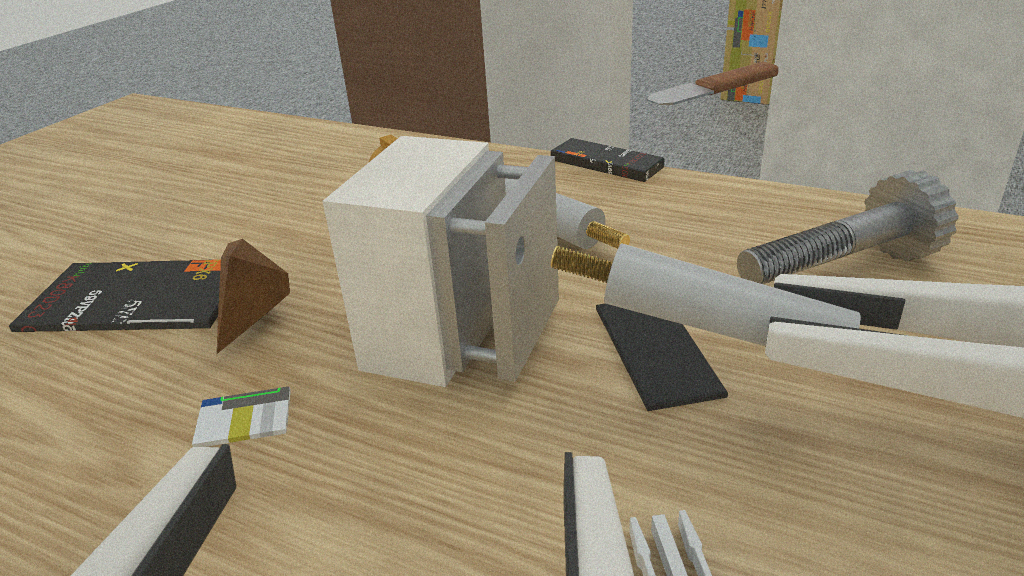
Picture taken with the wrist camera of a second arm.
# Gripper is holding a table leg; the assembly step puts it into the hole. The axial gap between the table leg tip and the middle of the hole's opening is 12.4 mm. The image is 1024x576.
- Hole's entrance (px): (520, 250)
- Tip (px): (553, 256)
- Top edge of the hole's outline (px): (522, 236)
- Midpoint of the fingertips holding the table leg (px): (770, 314)
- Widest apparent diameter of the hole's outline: 28 px
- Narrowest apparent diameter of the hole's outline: 9 px
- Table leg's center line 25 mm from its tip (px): (626, 277)
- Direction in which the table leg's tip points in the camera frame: [-0.93, -0.28, 0.22]
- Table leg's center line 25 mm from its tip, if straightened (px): (627, 266)
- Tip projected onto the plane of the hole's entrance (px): (518, 252)

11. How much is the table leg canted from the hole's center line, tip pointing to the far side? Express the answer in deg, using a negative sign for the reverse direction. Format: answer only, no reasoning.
-4

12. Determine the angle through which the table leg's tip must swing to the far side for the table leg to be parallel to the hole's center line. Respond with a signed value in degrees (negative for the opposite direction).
+4

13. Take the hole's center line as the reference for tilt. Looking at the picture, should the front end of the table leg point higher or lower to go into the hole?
lower

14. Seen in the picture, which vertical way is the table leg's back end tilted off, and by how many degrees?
Down, 8°

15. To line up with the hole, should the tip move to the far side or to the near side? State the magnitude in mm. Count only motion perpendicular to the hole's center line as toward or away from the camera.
Far side, 1 mm
